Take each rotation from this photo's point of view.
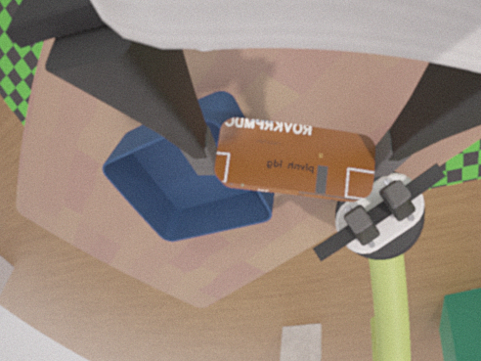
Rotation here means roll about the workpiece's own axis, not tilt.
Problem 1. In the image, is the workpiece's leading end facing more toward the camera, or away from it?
Away

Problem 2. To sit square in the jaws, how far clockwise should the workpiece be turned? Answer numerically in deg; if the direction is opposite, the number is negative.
-6.8
